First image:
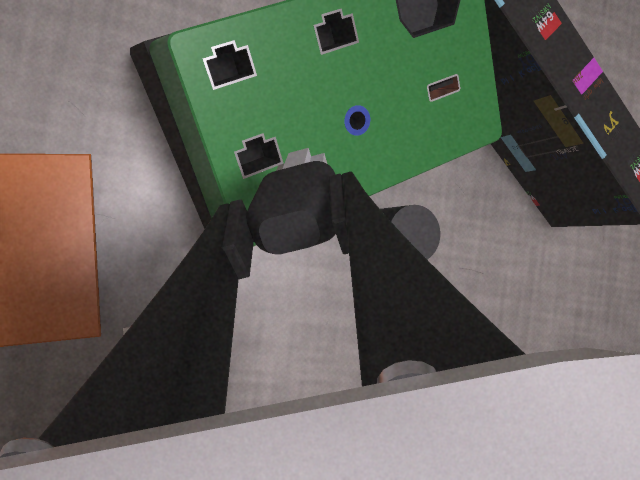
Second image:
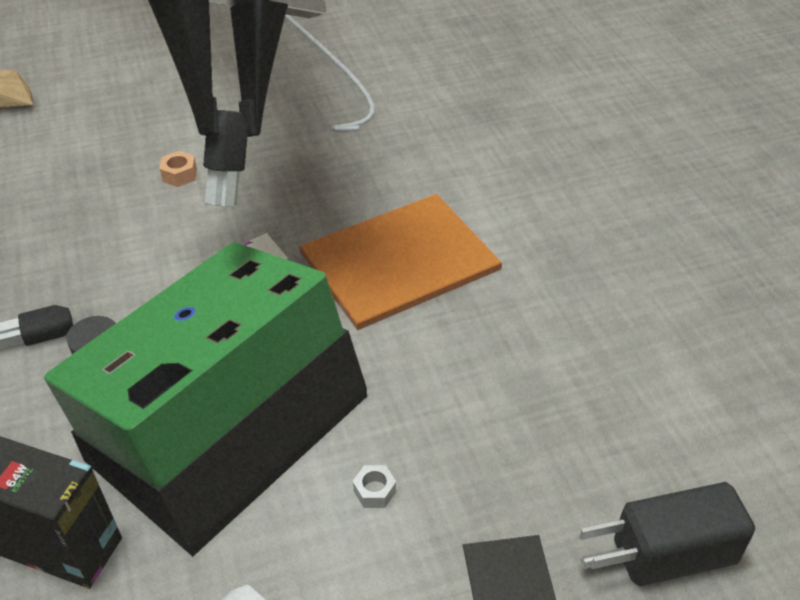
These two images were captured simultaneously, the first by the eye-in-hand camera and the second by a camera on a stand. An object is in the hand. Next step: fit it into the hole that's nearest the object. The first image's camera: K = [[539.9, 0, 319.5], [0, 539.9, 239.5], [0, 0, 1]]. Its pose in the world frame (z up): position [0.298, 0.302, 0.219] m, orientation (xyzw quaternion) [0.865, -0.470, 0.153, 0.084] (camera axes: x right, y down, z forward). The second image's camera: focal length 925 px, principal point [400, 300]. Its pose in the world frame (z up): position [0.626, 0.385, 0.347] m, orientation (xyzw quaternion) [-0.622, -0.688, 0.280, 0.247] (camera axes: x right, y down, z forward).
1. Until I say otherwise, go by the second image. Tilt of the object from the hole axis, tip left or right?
left
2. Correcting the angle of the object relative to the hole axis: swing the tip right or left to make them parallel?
right
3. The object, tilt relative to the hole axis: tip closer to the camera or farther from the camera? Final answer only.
closer
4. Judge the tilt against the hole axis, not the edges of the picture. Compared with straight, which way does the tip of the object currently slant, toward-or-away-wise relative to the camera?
Toward the camera
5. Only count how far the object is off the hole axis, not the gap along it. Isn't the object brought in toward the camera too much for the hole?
Yes
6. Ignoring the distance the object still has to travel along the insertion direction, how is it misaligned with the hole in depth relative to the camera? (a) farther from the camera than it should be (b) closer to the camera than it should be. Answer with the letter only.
b
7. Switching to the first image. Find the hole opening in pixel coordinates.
[259, 157]
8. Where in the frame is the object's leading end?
[305, 171]
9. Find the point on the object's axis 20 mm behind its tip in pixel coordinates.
[298, 198]
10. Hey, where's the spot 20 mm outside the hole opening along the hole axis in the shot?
[284, 166]
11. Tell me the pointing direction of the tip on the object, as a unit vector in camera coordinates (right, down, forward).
[0.05, -0.40, 0.92]
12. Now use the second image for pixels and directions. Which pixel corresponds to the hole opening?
[245, 269]
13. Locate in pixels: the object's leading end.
[220, 204]
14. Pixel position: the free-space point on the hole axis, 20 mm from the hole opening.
[230, 232]
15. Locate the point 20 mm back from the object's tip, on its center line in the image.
[224, 157]
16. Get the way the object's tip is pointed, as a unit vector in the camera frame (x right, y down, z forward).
[-0.13, 0.96, 0.25]
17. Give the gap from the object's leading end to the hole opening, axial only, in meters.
0.0344
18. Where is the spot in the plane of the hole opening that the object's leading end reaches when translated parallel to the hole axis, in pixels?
[246, 270]
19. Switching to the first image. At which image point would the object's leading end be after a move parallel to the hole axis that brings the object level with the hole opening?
[258, 155]
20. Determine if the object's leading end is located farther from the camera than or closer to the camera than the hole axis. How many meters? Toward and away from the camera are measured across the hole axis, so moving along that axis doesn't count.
0.0004 m closer
